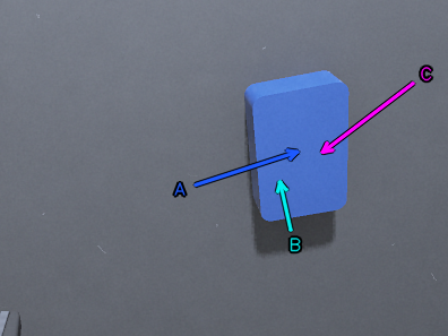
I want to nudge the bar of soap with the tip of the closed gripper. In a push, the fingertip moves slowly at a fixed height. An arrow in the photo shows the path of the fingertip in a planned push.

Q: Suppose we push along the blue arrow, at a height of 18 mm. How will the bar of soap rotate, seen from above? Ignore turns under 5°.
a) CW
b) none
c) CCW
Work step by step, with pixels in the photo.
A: The push goes from (195, 184) to (297, 151).
In the photo, it goes mostly right.
The center of mass is at (296, 148). Projected to the push's height, it's at (299, 152).
The push's line passes through the center of mass.
Pushing right, through the center of mass, slides it with almost no turn.
Answer: b
